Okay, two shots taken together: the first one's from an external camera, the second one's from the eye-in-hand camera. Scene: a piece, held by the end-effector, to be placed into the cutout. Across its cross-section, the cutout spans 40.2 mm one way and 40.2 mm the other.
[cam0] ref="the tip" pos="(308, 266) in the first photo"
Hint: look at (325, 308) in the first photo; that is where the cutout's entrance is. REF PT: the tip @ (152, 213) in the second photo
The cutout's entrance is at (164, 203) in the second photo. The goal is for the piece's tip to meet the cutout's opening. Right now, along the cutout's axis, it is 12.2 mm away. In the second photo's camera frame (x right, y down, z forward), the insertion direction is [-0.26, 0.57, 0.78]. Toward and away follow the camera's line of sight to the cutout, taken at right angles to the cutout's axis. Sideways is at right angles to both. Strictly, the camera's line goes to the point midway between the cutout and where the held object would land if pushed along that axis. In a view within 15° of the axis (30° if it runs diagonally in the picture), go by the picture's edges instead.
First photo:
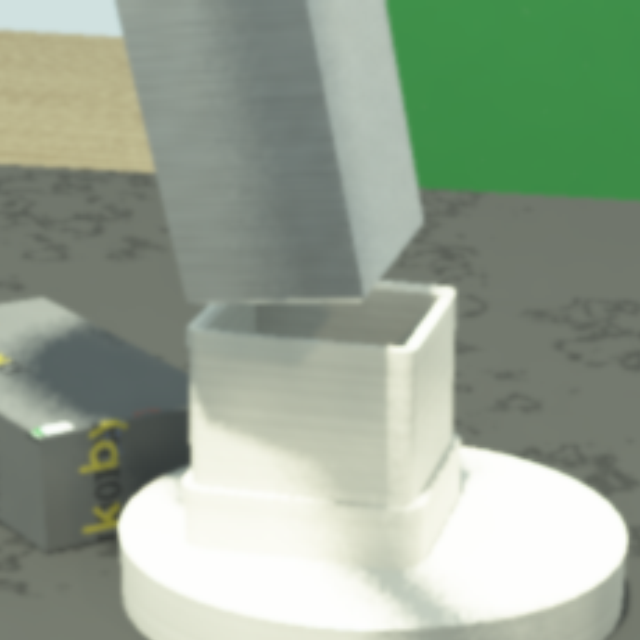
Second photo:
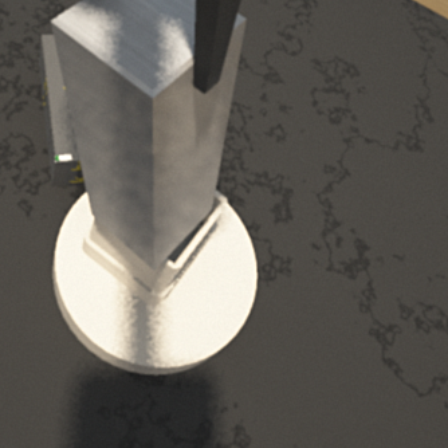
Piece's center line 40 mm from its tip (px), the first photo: (266, 61)
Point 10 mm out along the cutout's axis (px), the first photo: (325, 258)
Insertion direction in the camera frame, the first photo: [-0.05, 0.87, 0.48]
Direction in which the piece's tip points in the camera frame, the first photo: [0.13, 0.81, 0.58]
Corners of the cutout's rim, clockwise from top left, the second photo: (155, 150), (222, 200), (175, 262), (103, 206)
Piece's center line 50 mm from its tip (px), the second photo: (151, 153)
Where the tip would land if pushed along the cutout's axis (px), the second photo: (146, 225)
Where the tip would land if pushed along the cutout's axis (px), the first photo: (308, 328)
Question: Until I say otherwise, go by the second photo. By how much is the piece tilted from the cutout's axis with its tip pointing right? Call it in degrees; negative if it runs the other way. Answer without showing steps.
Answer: 11
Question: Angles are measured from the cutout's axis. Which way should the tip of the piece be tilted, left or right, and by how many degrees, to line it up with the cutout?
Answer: Left, 11 degrees
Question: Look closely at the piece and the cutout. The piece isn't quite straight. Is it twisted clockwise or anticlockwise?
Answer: clockwise
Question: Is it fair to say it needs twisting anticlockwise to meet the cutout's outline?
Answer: Yes
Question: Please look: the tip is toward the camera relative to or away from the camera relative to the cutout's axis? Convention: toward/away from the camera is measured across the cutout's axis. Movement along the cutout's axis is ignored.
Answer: Toward
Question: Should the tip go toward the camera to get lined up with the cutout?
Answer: No
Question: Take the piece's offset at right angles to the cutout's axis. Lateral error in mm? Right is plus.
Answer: -3.1 mm
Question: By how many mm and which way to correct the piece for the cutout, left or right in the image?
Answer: 3.1 mm right
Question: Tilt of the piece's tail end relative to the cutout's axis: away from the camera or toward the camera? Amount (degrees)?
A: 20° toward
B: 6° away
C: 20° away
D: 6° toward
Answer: D
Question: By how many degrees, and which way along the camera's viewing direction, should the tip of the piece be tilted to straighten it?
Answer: 6° toward the camera
